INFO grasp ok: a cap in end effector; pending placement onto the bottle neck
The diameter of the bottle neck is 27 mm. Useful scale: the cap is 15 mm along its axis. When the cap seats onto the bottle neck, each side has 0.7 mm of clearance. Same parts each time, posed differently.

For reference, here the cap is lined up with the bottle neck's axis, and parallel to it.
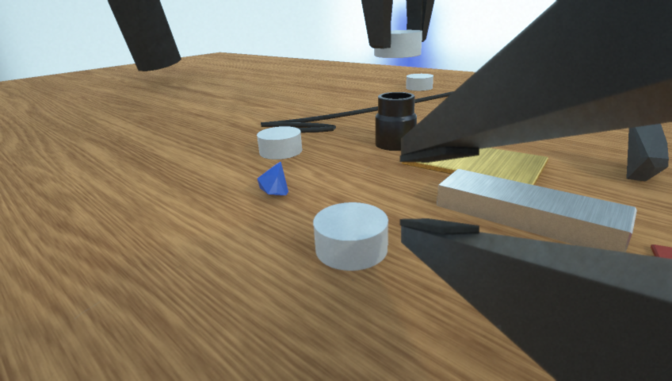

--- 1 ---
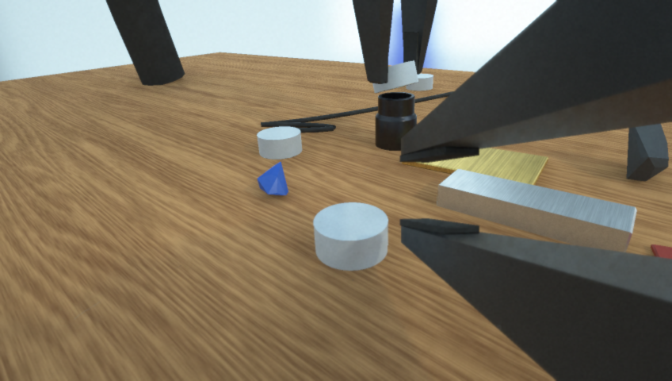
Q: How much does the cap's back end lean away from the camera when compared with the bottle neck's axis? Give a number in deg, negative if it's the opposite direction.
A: 12
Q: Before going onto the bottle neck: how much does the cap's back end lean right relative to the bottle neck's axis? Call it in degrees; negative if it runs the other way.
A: -13

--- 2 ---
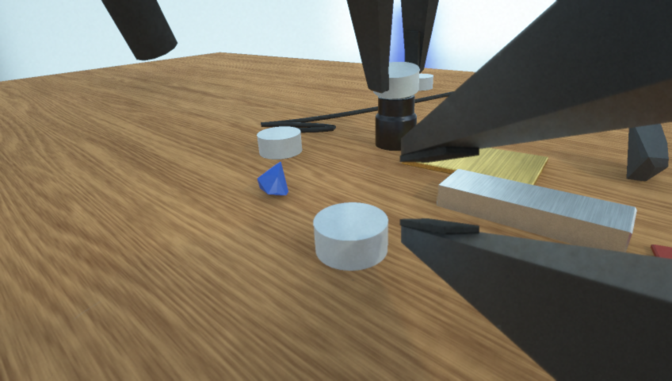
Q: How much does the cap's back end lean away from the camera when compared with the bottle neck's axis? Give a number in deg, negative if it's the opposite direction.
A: -10
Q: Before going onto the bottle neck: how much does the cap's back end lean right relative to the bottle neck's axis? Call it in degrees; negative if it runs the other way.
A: -1

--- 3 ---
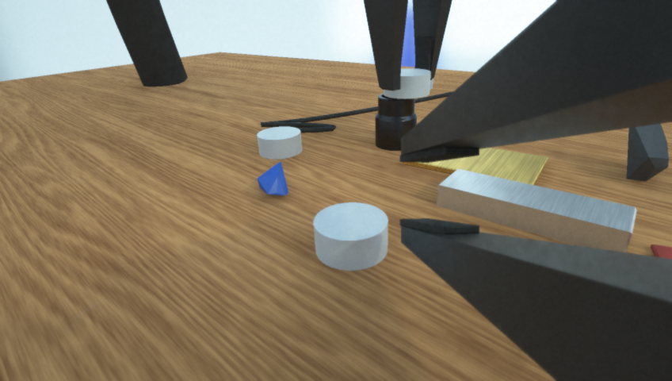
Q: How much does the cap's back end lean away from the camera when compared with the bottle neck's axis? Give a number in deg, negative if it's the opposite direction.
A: 0
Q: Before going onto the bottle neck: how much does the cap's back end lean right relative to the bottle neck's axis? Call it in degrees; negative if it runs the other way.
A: 0

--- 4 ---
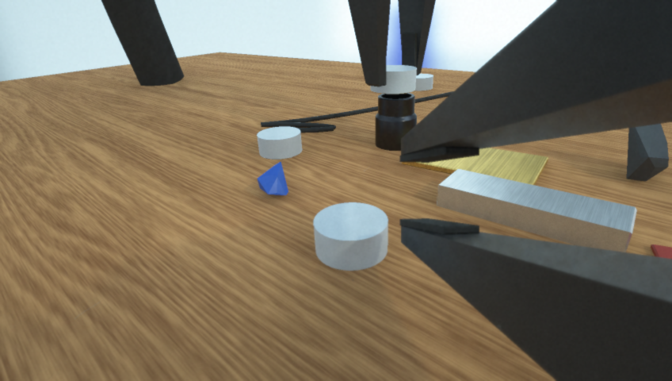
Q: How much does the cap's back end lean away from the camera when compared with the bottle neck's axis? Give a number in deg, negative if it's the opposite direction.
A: 1
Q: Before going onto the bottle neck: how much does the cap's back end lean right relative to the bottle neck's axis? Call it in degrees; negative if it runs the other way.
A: 1
